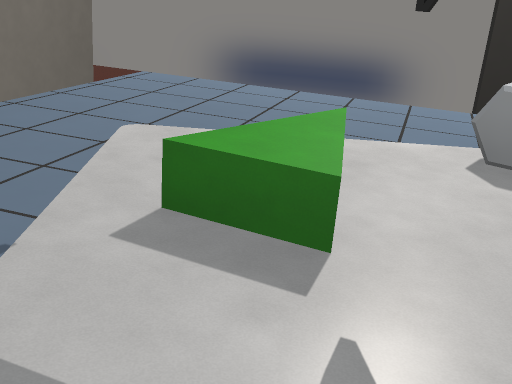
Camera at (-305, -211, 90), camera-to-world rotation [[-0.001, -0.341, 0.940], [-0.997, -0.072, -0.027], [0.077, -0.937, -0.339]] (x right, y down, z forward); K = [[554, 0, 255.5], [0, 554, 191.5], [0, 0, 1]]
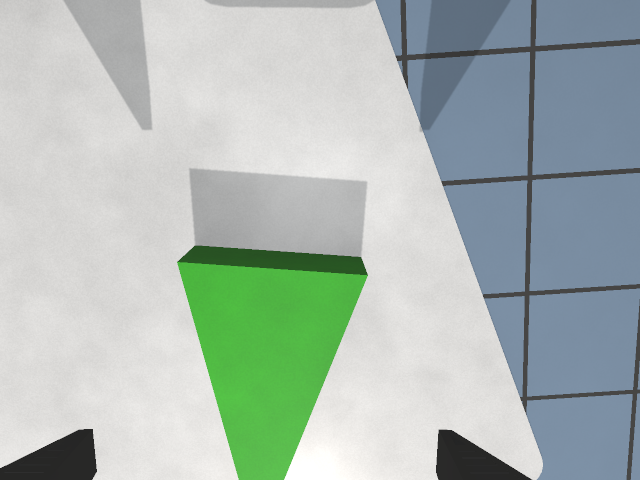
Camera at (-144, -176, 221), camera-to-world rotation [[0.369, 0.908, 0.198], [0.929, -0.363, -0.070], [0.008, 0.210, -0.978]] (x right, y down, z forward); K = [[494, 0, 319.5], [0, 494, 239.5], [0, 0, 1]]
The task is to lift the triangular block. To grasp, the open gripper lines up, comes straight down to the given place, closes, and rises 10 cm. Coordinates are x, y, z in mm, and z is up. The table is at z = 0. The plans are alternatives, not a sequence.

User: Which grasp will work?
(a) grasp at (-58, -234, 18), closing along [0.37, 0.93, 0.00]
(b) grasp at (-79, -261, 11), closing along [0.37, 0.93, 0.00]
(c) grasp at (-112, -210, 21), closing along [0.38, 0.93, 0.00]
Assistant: (a)

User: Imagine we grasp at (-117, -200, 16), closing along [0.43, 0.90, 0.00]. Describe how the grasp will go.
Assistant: The fingers miss it, and close on air.
